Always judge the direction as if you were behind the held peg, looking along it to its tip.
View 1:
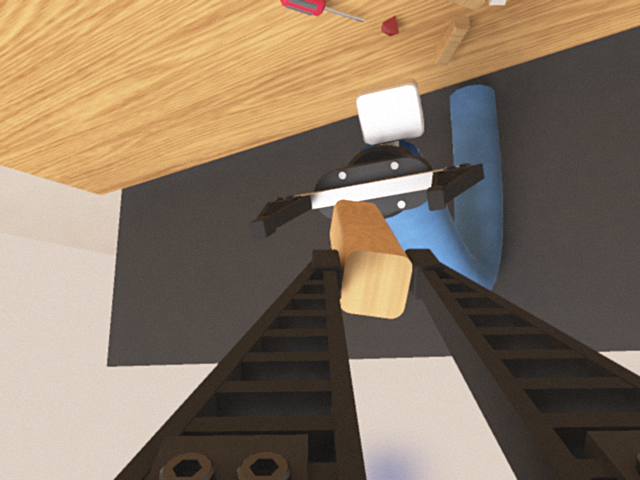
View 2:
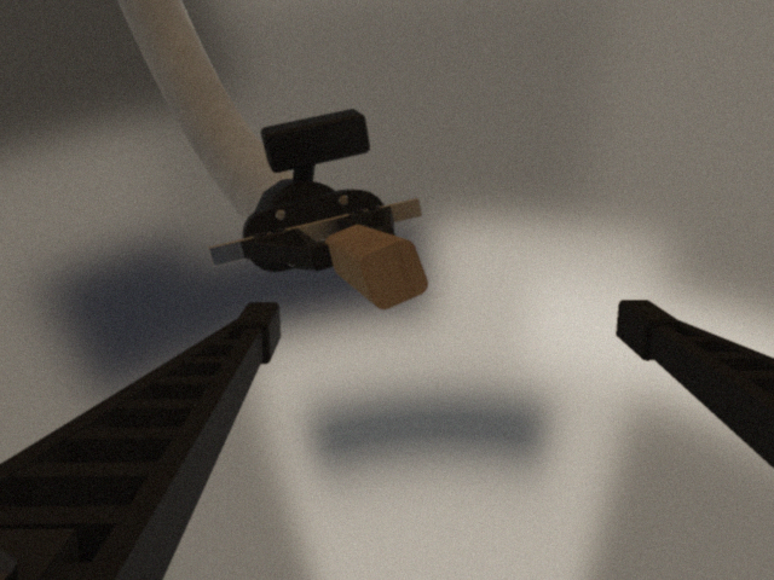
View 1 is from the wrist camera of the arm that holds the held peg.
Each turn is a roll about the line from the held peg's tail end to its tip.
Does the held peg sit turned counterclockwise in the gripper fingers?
no

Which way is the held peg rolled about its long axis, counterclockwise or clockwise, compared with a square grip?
clockwise

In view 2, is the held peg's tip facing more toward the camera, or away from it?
toward
